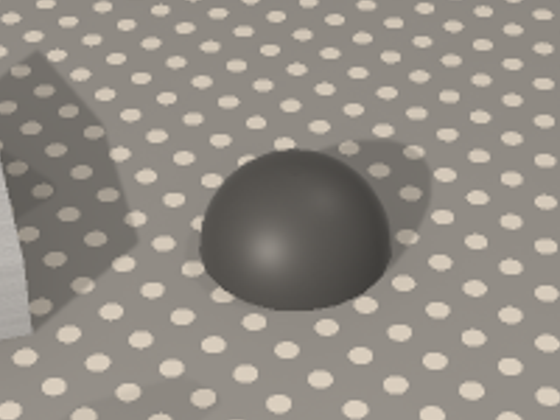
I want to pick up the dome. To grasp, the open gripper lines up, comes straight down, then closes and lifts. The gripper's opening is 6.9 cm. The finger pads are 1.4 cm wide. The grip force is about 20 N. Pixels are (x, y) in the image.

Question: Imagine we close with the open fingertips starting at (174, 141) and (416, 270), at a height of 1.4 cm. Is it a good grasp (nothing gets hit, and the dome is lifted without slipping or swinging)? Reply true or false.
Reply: false
